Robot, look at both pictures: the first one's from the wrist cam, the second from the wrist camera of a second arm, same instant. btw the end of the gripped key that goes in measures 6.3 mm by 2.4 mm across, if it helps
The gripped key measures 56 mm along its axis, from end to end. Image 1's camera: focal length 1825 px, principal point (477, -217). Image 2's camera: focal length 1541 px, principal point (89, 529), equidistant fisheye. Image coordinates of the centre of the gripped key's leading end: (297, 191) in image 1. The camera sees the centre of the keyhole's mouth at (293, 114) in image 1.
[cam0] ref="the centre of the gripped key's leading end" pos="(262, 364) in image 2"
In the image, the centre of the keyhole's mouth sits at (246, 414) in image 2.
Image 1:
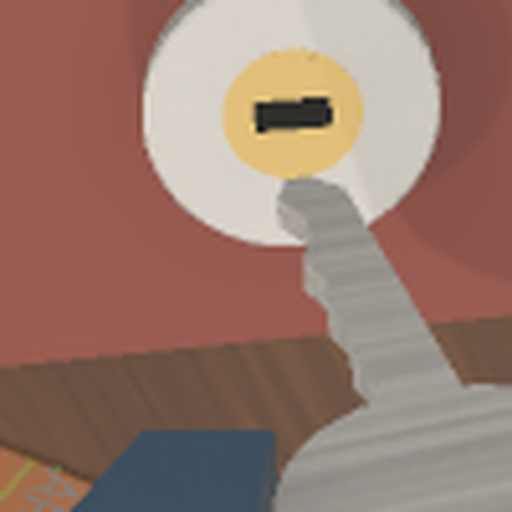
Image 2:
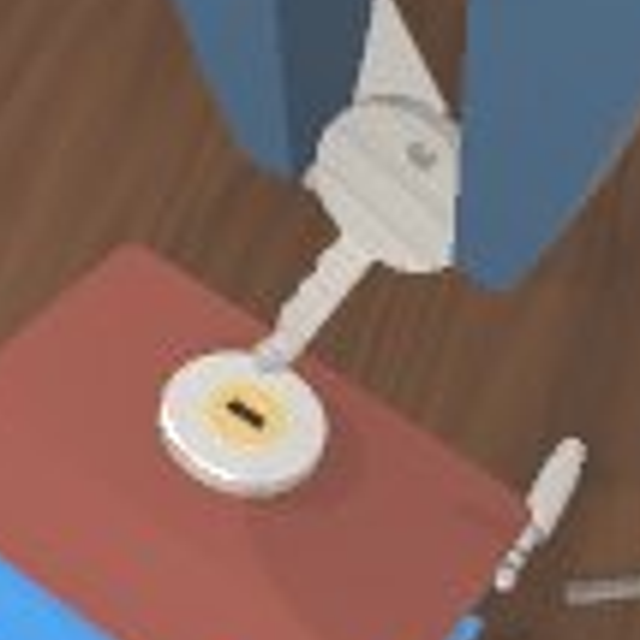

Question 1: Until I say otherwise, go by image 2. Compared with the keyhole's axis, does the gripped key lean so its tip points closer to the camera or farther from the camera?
Farther

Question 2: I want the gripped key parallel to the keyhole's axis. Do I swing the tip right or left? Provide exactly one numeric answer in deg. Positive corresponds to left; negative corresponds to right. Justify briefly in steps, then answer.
Tip at (262, 364)
50 mm back along its center line: (422, 157)
If it were straight, that would be at (354, 110)
The difference has a component of 79.0 px right
At about 8.05 px/mm, that's 79.0 / 8.05 = 9.8 mm
Its rear end leans asin(9.8 / 50) = 11° that way, so its tip points left
=> -11

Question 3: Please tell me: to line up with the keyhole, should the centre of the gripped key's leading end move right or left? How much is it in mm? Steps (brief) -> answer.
Tip at (262, 364), keyhole at (246, 414)
Gap along the axis ≈ 12.7 mm
Pushed straight in, it lands at (243, 416)
Its miss has a component of 2.0 px left
Scale that way ≈ 6.47 px/mm
Offset = 2.0 / 6.47 = 0.3 mm
=> 0.3 mm right

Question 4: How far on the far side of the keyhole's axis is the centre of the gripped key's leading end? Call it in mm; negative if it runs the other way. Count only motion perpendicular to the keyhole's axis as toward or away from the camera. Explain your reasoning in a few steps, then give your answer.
Image 2: tip at (262, 364), keyhole at (246, 414)
Image 1: tip at (297, 191), keyhole at (293, 114)
Let g be the gap along the axis, d the offset away from image 2's camera, and s the offset to the right in image 2
s ≈ -0.3 mm
In image 2 it looks 7.8 mm out along the axis: 0.66 g + 0.75 d = 7.8
In image 1 it looks 6.1 mm out along the axis: 0.43 g - 0.86 d - 0.28 s = 6.1
Solving: g = 12.6 mm, d = -0.7 mm
=> -0.7

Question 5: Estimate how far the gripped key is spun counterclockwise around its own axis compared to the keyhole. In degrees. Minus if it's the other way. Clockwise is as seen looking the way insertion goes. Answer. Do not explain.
-2
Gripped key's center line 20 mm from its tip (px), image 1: (364, 315)
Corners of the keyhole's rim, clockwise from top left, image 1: (253, 102), (330, 95), (332, 126), (255, 132)
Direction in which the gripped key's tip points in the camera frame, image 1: [-0.33, -0.23, 0.92]
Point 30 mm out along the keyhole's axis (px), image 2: (294, 282)
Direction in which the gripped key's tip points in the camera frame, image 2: [-0.31, 0.43, 0.85]
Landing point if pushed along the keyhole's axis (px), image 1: (293, 122)
